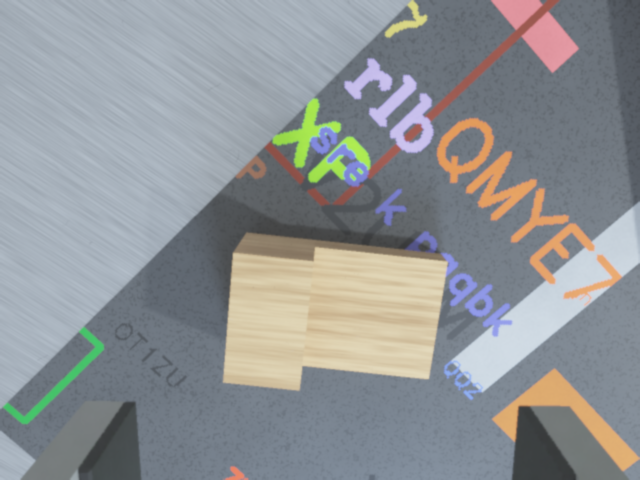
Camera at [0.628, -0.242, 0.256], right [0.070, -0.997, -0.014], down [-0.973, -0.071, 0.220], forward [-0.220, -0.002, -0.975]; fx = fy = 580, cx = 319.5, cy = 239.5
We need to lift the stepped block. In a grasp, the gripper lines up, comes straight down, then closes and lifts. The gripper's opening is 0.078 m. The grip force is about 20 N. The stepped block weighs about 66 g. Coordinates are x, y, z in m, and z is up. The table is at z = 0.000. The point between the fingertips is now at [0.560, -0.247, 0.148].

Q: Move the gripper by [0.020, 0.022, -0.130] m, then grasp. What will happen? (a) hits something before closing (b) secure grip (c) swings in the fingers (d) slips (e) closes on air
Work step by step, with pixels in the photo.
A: Open fingertips: [184, 223] and [371, 224]
Their height above the table: 0.018 m
Way in: clear.
The fingers overlap it by 0.019 m from their tips.
They meet a corner or a slope.
That's too steep for friction to hold.
Answer: d

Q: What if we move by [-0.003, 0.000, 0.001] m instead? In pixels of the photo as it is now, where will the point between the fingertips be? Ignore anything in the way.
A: [324, 462]
